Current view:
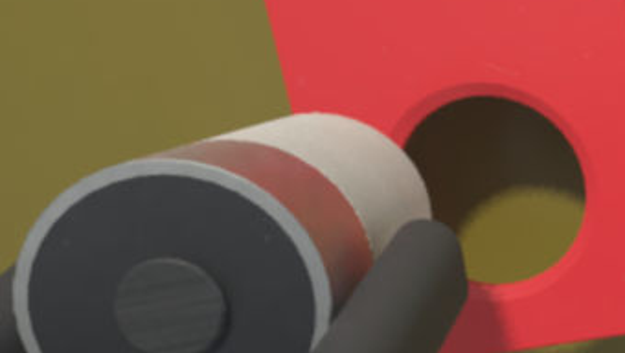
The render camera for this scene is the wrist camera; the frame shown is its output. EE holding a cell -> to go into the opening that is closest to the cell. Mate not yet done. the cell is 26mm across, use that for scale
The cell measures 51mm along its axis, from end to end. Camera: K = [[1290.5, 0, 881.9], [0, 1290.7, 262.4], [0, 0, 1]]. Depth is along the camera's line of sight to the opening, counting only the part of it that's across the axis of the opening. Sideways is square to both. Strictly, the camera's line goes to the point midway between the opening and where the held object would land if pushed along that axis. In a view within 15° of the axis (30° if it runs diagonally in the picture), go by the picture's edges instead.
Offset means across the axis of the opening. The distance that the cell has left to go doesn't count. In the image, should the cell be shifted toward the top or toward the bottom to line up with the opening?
Toward the bottom
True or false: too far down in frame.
False
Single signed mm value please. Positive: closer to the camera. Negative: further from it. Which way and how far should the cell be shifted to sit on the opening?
9.6
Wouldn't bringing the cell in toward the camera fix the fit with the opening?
Yes
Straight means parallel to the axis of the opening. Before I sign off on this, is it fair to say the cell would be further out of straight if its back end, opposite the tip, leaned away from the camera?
No
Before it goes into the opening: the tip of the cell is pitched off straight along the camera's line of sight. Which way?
Away from the lens
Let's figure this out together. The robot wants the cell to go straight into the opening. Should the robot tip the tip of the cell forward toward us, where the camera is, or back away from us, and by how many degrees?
Forward toward us, 8.6 degrees.
